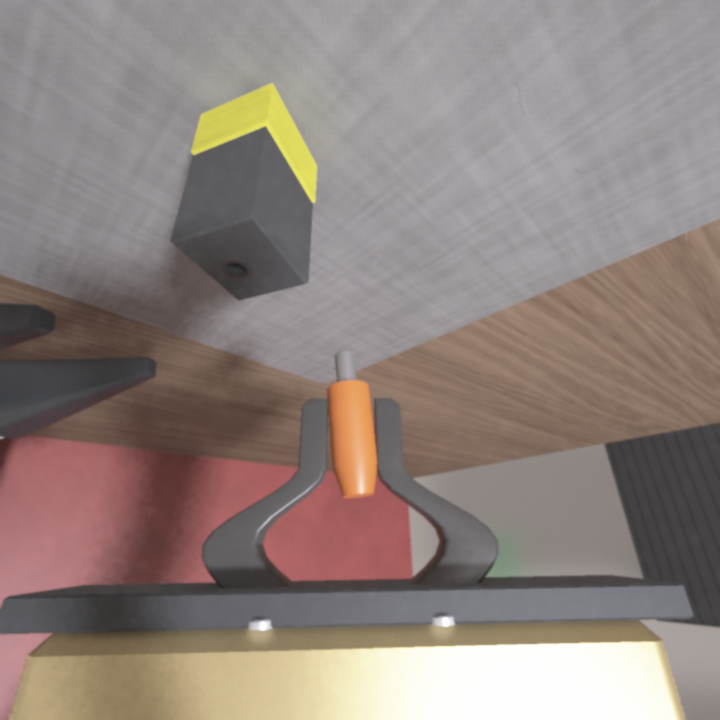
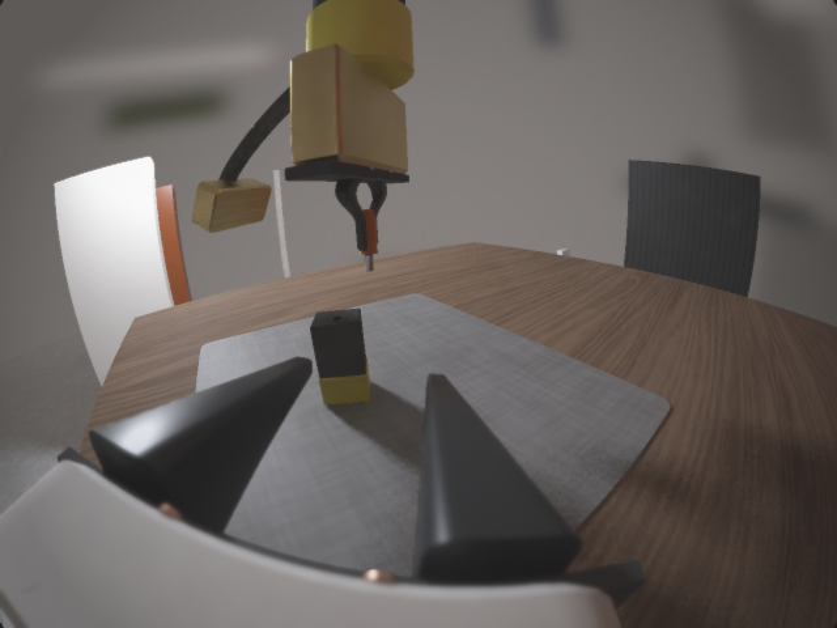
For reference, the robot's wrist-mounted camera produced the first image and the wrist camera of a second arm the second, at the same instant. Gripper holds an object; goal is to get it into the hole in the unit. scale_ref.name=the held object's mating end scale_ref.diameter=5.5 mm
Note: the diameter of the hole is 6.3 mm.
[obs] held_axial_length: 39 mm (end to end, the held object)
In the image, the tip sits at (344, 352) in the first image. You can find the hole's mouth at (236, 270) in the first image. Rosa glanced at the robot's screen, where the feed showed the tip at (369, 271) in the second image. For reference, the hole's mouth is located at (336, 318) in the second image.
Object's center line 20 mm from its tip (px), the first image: (350, 420)
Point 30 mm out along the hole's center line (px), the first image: (220, 367)
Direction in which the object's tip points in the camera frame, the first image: [-0.11, -0.89, 0.43]
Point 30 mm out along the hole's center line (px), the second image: (330, 267)
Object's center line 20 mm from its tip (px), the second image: (368, 239)
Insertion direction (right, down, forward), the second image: [0.04, 0.94, 0.35]
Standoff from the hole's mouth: 20.7 mm
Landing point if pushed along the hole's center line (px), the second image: (372, 302)
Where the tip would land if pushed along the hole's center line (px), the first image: (344, 292)
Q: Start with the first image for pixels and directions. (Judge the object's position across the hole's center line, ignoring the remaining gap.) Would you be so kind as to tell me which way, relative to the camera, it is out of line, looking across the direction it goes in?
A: Away from the camera
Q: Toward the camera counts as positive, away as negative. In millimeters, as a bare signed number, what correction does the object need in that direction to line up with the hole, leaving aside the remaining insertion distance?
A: 5.0
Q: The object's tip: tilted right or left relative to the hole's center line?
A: Left
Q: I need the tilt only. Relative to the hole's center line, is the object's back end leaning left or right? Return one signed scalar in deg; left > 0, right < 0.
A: -5.2
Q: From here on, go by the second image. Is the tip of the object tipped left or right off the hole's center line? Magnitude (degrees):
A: Left, 2.2°
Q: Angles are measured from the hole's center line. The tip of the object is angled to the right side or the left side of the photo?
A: It is angled to the left side.
